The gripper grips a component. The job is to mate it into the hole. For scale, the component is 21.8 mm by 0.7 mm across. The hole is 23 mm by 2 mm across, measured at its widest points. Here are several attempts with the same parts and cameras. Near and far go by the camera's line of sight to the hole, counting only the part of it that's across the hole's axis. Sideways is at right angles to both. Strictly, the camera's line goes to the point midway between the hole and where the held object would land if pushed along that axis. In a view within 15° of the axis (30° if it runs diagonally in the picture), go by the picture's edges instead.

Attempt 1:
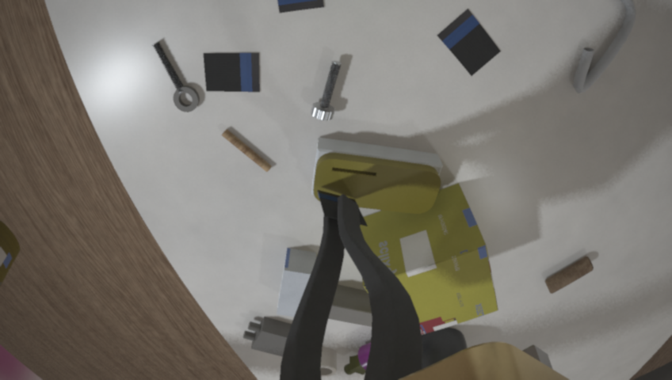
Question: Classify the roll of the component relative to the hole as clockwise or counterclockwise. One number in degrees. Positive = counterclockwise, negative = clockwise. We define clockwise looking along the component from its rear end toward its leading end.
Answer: -12

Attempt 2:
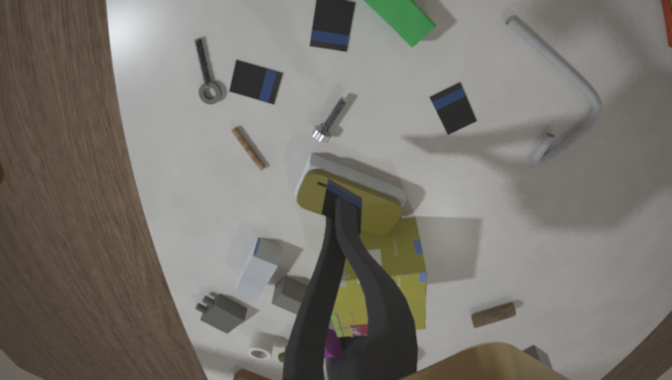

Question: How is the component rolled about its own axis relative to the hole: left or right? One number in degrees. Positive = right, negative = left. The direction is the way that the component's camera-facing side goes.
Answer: 9

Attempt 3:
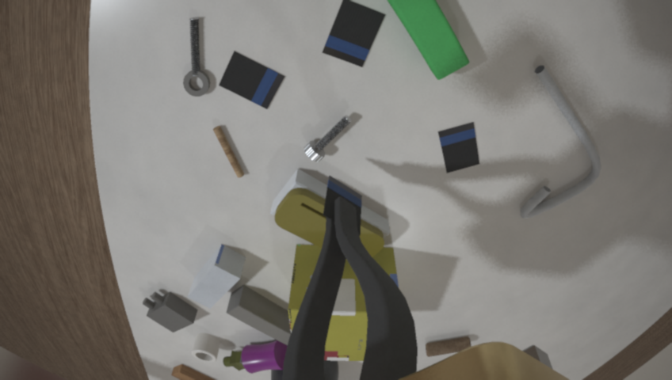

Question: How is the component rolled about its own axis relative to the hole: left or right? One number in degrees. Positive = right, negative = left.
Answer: 1

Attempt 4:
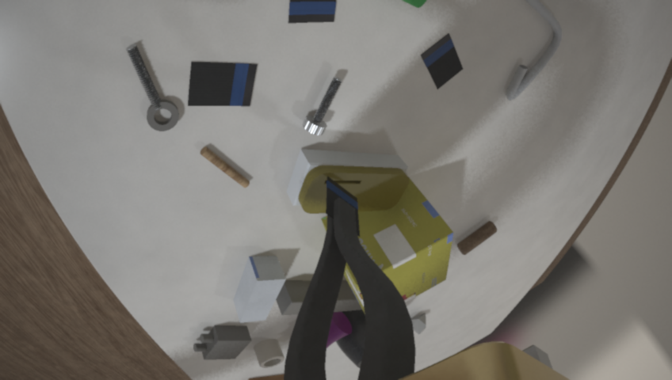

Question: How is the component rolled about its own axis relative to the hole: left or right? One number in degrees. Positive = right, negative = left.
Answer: 23

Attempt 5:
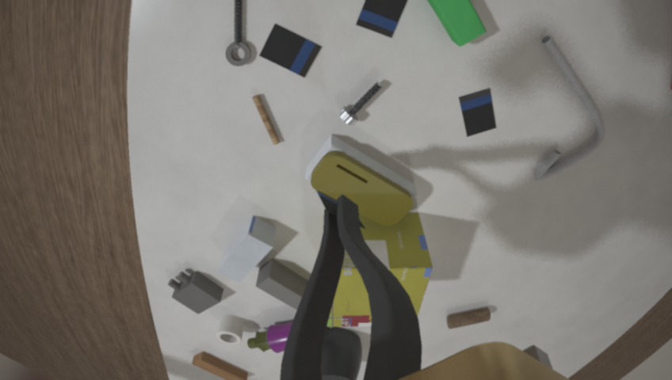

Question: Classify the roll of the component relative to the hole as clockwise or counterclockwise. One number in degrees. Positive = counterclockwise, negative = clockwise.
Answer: 1

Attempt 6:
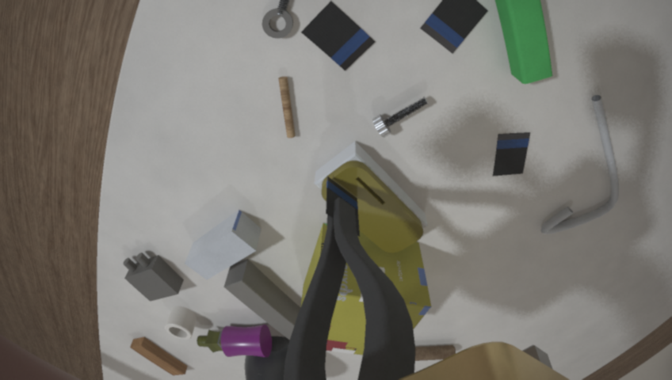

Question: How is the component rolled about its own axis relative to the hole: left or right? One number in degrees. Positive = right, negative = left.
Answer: -5

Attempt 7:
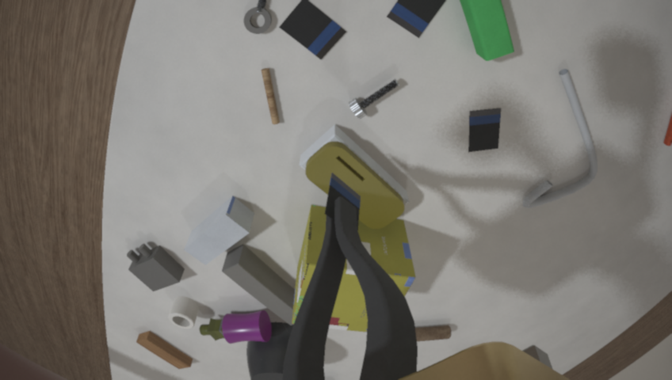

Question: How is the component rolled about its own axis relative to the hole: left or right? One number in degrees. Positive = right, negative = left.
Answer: 0

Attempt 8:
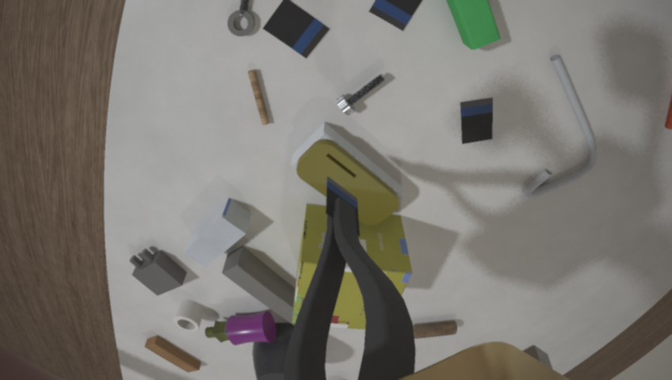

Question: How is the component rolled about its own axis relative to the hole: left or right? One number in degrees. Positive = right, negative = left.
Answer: 0
